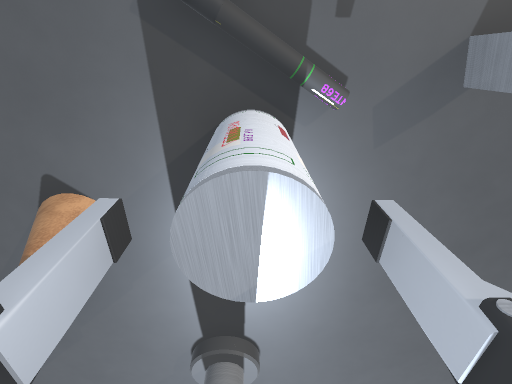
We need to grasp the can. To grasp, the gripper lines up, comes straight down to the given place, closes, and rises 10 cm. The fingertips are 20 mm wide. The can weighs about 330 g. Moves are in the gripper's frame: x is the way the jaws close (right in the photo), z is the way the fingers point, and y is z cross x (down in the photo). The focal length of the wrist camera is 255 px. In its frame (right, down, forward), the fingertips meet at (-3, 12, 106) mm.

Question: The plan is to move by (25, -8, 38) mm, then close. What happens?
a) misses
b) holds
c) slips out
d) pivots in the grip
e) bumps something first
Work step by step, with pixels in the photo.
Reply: Open fingertips: (202, 167) and (385, 169)
Their height above the table: 77 mm
Way in: a finger hits the can at (184, 233).
Answer: e

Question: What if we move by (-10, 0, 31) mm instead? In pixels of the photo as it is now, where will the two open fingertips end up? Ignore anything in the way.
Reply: (132, 186) and (323, 187)

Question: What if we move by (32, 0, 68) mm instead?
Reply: (222, 161) and (373, 163)

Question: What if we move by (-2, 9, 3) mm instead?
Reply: (130, 232) and (354, 233)

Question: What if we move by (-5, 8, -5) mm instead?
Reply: (113, 243) and (354, 244)
